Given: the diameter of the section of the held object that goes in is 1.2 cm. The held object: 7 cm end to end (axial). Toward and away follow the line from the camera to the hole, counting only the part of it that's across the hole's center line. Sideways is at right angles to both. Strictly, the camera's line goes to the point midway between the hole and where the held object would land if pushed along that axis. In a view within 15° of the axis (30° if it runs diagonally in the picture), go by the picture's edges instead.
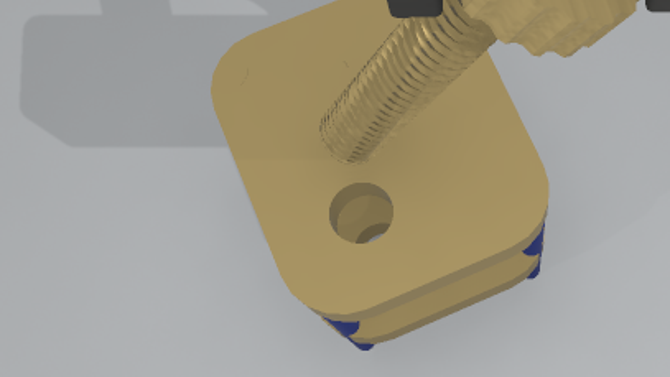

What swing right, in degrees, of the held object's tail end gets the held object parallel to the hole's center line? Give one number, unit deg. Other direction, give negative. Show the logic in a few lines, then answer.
Tip at (347, 137)
30 mm back along its center line: (414, 65)
If it were straight, that would be at (305, 49)
The difference has a component of 91.3 px right
At about 6.36 px/mm, that's 91.3 / 6.36 = 14.4 mm
Its tail end leans asin(14.4 / 30) = 29° that way, so its tip points left
Answer: -29

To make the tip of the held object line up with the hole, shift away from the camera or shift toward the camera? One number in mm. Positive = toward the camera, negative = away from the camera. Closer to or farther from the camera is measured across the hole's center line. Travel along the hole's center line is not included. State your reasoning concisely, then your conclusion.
Tip at (347, 137), hole at (361, 212)
Gap along the axis ≈ 5.0 mm
Pushed straight in, it lands at (353, 148)
Its miss has a component of 61.4 px away from the camera
Scale that way ≈ 4.75 px/mm
Offset = 61.4 / 4.75 = 12.9 mm
Answer: 12.9

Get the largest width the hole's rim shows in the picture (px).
65 px

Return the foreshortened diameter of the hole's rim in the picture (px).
60 px
